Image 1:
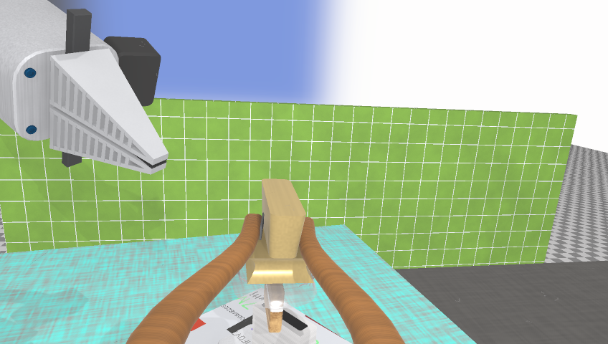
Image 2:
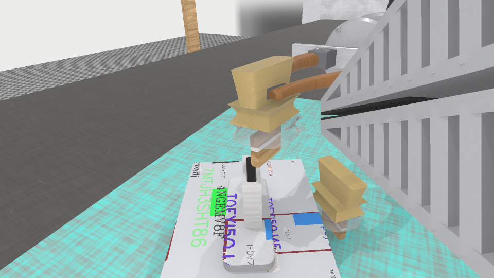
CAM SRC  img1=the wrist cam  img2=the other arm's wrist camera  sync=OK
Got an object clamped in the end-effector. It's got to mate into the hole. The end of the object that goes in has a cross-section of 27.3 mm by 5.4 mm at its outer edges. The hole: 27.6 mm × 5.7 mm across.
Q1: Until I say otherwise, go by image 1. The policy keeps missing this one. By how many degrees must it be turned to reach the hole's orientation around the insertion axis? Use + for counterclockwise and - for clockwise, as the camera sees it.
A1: 35.7°
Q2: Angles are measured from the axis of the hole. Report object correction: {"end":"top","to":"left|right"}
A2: {"end":"top","to":"left"}
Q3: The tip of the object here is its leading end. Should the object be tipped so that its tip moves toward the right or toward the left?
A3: Its tip should move toward the right.
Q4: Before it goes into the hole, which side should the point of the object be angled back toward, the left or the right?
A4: It should be angled back toward the right.
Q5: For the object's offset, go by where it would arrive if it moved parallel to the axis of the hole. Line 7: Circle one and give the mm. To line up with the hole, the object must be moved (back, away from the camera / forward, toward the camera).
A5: Back, away from the camera, 8.4 mm
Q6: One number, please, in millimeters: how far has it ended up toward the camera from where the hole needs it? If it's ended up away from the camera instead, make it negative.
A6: +8.4 mm
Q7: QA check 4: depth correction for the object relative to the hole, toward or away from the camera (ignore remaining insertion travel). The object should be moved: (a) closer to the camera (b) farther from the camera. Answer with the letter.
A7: b
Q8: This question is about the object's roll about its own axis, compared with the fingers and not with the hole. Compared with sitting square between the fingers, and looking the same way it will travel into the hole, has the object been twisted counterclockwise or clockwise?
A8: counterclockwise
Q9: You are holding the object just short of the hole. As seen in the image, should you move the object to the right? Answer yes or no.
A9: Yes
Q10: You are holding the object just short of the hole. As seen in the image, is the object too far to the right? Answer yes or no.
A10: No
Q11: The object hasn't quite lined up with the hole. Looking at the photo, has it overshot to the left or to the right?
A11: It has overshot to the left.
